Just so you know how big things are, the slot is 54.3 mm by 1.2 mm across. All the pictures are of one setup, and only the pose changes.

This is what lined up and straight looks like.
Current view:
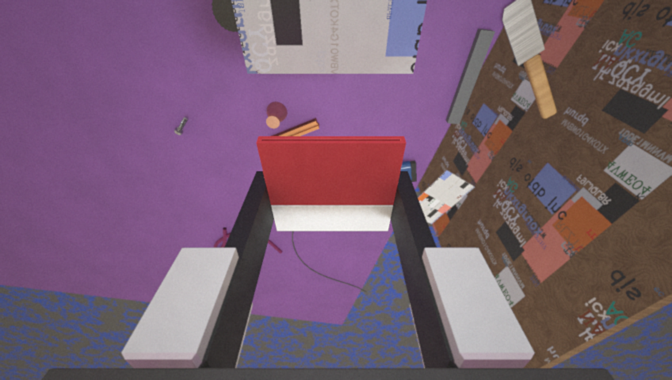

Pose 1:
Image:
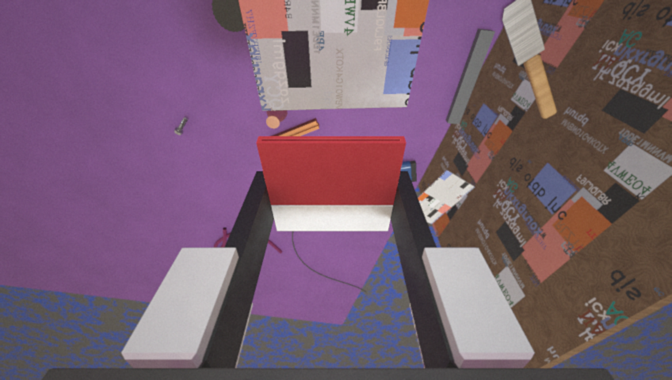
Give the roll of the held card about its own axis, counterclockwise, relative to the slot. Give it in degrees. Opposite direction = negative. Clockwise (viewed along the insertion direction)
3
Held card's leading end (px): (335, 108)

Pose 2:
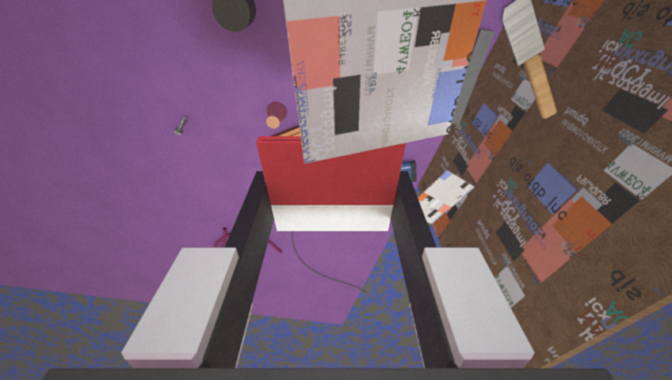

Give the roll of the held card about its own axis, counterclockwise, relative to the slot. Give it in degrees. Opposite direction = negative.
17
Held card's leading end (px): (379, 147)

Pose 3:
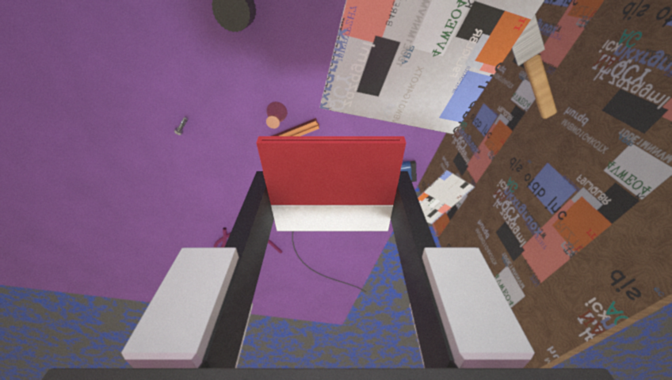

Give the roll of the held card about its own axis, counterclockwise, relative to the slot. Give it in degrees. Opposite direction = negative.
5
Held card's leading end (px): (390, 121)

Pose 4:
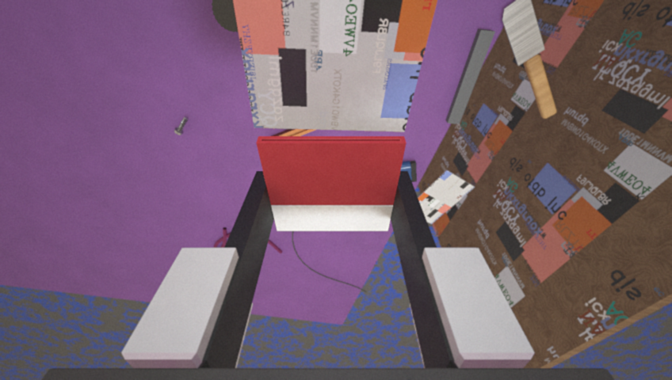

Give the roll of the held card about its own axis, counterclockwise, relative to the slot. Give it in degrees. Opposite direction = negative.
2
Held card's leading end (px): (330, 129)

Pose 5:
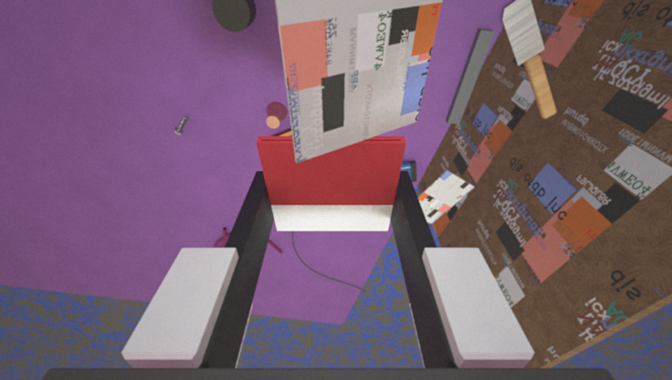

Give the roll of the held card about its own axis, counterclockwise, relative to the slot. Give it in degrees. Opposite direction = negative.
31
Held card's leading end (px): (361, 140)

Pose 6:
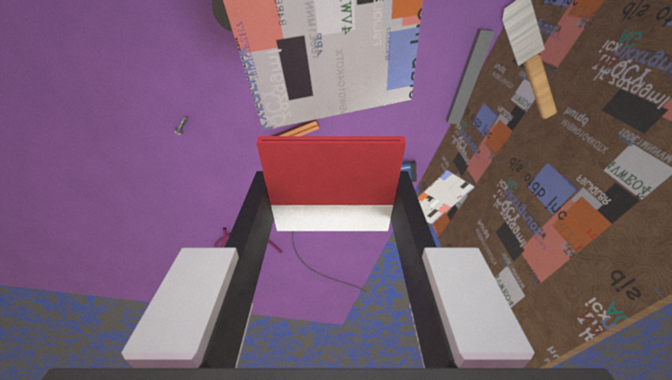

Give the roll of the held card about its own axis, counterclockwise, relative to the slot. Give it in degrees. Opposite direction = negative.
14
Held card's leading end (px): (339, 114)

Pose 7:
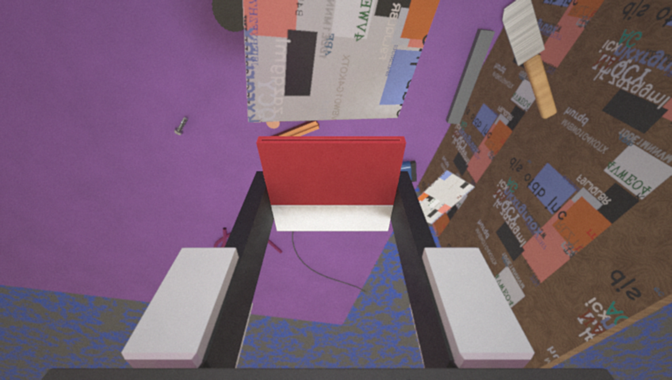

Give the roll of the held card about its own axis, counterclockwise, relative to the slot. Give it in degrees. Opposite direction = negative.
20
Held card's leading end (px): (330, 119)
